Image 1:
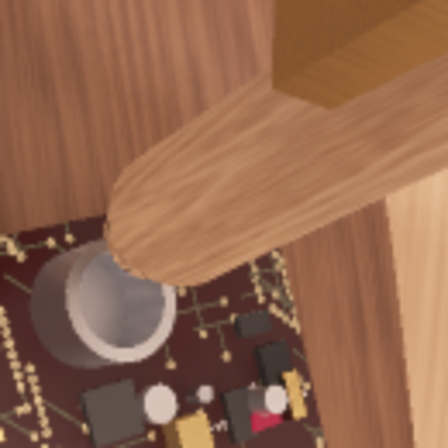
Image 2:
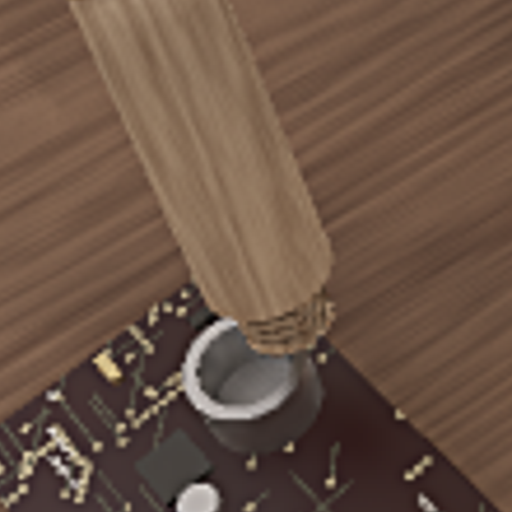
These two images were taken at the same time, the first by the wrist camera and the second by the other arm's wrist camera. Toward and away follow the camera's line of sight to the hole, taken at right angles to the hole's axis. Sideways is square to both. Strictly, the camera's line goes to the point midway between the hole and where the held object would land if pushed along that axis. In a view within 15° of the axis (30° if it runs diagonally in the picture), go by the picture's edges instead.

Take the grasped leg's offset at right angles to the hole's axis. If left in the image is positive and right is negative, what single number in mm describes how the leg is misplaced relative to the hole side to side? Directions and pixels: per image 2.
-9.9 mm
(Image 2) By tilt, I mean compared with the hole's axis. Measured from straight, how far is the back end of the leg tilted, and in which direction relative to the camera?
11.6°, away from the camera
